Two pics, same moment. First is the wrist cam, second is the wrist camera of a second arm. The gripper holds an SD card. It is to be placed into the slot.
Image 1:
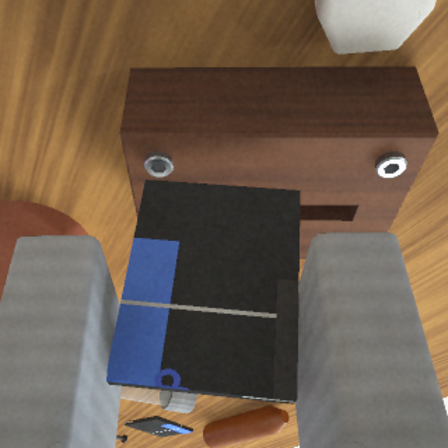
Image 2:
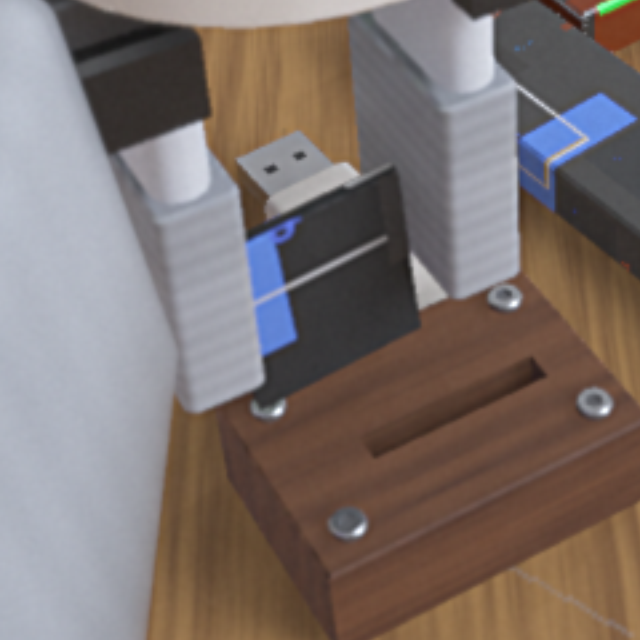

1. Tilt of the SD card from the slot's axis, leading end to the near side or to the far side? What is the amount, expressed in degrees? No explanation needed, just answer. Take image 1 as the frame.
near side, 4.2°
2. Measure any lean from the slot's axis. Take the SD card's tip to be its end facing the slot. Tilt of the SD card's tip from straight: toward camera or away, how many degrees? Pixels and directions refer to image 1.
Toward, 4.2°
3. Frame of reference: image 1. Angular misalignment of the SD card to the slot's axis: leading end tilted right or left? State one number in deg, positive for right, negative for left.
5.4
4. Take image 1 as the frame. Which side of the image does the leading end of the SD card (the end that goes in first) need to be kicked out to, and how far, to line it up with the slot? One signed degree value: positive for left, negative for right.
5.4°
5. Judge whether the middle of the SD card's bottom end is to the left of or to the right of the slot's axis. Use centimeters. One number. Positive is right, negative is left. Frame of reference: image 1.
-0.97
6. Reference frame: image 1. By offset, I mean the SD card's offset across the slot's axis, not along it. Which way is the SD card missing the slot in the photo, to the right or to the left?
It's missing it to the left.
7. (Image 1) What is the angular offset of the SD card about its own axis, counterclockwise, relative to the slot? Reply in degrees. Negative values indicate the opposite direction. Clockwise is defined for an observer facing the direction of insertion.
0.0
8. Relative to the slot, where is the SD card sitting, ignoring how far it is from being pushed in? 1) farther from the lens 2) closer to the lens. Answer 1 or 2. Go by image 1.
2
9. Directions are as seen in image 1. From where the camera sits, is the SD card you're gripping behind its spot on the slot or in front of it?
In front
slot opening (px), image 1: [281, 212]
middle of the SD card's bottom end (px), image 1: [221, 188]
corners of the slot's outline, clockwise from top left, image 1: [208, 204], [358, 205], [352, 220], [208, 219]
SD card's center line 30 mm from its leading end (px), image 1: [201, 377]
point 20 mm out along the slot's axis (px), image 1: [290, 312]
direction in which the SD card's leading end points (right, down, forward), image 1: [0.11, -0.88, 0.46]
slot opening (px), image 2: [454, 406]
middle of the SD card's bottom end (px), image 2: [338, 364]
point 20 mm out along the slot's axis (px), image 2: [448, 299]
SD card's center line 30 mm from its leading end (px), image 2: [309, 218]
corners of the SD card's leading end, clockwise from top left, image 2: [253, 400], [414, 317], [421, 328], [261, 412]
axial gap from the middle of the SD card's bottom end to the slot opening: 0.42 cm
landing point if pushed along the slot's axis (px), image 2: [341, 385]
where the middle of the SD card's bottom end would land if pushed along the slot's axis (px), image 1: [221, 168]
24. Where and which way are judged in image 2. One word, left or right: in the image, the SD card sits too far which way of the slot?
left
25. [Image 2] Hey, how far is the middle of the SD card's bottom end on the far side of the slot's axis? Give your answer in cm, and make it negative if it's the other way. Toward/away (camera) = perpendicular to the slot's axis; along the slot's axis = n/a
0.56
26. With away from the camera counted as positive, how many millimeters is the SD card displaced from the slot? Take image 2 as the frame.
5.6 mm
